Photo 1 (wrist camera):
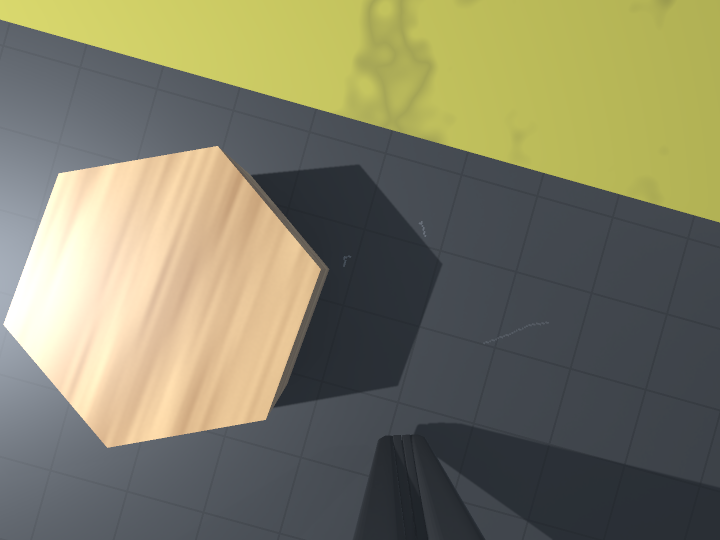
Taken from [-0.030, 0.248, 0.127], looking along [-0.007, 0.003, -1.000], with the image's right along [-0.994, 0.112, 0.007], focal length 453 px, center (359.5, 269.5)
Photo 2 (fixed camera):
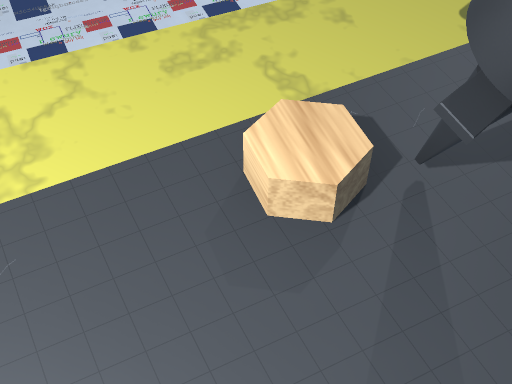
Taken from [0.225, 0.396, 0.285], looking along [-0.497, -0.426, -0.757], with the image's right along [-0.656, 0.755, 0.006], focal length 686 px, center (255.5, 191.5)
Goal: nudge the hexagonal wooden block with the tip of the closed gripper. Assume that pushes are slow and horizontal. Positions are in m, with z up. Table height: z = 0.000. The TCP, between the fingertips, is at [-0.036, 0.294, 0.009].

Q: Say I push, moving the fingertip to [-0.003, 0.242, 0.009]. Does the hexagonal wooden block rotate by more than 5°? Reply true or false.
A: true
